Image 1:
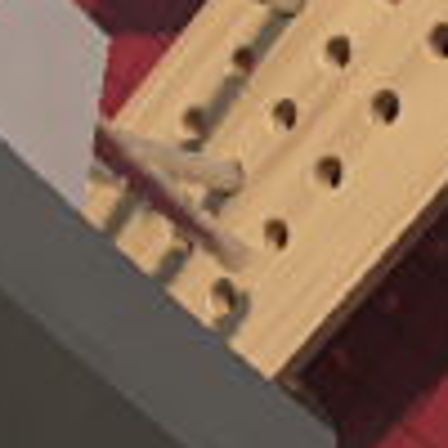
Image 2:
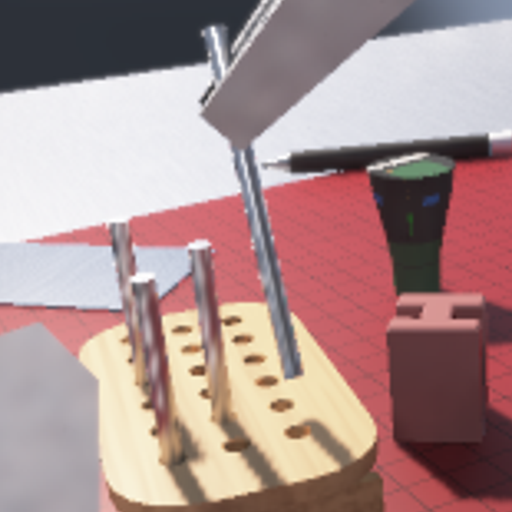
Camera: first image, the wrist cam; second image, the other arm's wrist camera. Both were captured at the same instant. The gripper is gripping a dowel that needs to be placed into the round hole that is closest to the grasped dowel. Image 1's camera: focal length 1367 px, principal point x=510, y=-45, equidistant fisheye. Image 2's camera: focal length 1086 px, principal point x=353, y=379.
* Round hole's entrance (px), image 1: x=272, y=236
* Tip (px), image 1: x=235, y=258
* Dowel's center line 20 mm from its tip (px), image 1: x=168, y=199
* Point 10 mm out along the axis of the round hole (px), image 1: x=229, y=226
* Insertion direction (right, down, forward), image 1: [0.47, 0.31, 0.83]
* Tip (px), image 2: x=294, y=376
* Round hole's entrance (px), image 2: x=282, y=405
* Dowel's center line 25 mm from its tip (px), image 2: x=267, y=258
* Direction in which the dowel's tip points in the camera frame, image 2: [0.21, 0.96, 0.16]
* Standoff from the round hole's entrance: 7.6 mm
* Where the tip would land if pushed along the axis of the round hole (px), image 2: x=297, y=409
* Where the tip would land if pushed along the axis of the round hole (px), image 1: x=268, y=265
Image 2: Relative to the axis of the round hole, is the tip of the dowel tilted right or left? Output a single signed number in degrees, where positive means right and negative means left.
7
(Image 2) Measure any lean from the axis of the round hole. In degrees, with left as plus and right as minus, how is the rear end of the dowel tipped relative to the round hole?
+7°
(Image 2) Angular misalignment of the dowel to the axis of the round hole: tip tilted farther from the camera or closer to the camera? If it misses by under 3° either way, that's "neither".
Closer
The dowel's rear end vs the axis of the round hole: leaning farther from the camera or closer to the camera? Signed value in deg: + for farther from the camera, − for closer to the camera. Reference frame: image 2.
17
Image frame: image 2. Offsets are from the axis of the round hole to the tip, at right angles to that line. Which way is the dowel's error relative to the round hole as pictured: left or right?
Right
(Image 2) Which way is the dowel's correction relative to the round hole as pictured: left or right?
Left
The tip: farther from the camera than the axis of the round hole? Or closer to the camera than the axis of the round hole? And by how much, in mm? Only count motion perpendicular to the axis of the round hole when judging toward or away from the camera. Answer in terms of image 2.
2.7 mm closer
